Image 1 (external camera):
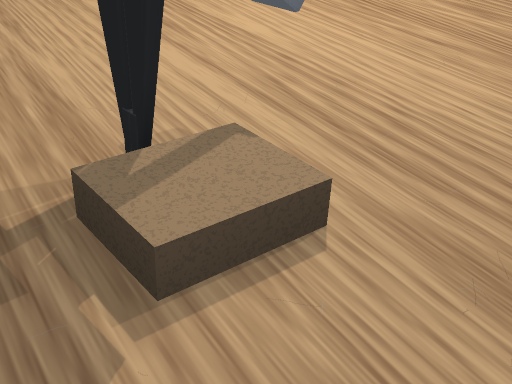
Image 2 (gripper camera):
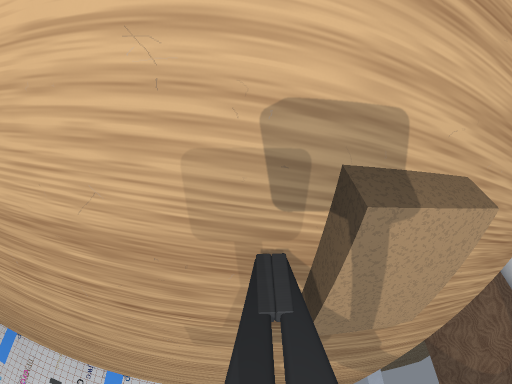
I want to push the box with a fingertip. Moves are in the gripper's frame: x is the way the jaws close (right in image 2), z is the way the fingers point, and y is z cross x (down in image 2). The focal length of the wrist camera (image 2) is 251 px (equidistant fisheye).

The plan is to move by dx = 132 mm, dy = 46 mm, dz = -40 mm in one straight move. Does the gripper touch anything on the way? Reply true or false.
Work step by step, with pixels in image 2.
Path of the gripper's tip: (270, 259) to (450, 323)
Height above the table: 7 mm to 48 mm
After 18 mm, a finger hits the box at (326, 299).
Answer: true

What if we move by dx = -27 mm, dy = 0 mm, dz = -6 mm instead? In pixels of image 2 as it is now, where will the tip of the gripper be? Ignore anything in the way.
(218, 268)
